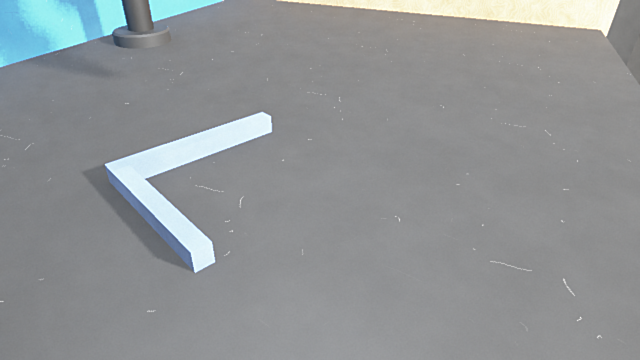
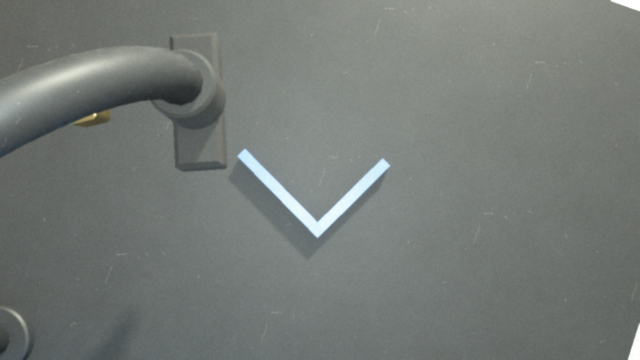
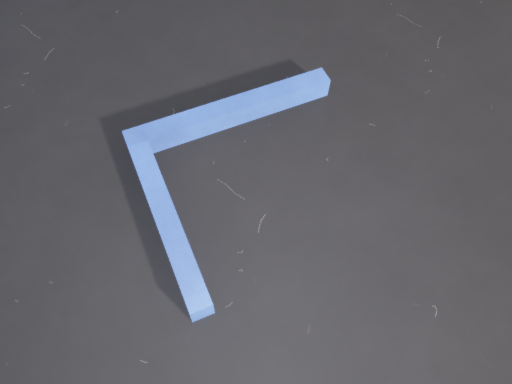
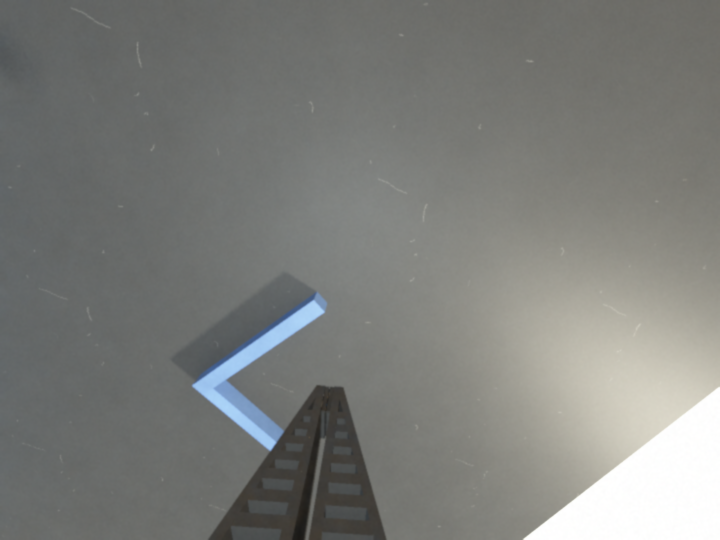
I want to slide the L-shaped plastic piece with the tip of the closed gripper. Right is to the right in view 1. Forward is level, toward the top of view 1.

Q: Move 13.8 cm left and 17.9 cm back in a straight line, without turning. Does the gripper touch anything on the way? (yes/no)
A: no
